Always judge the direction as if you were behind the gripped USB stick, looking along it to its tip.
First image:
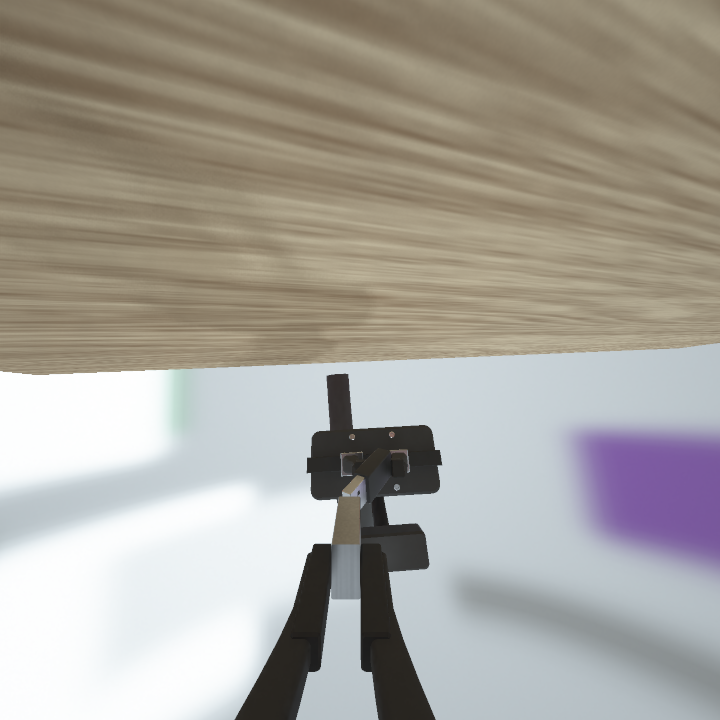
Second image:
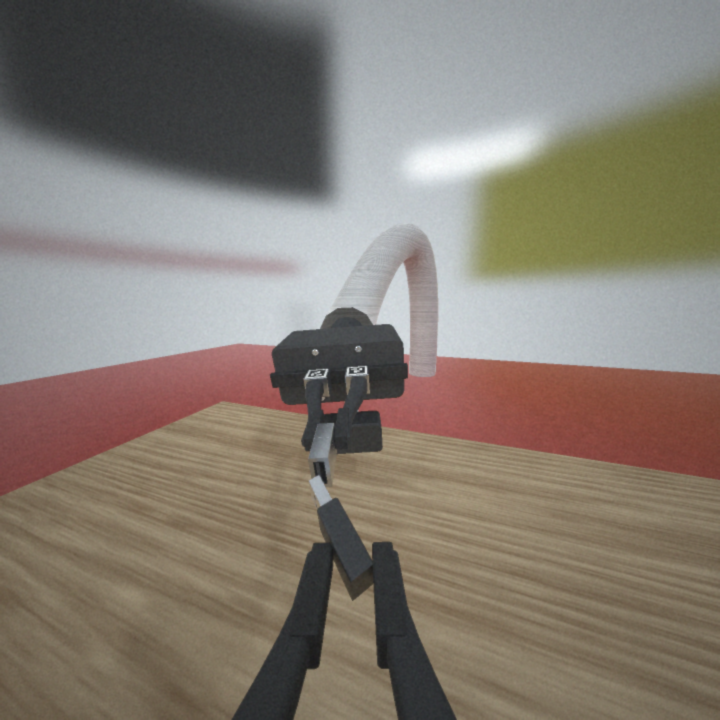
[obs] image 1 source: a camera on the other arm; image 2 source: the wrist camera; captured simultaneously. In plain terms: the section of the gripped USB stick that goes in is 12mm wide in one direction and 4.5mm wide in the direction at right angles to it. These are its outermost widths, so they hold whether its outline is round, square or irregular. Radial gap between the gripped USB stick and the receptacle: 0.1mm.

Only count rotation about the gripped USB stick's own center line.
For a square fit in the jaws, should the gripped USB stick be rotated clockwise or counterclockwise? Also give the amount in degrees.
0°
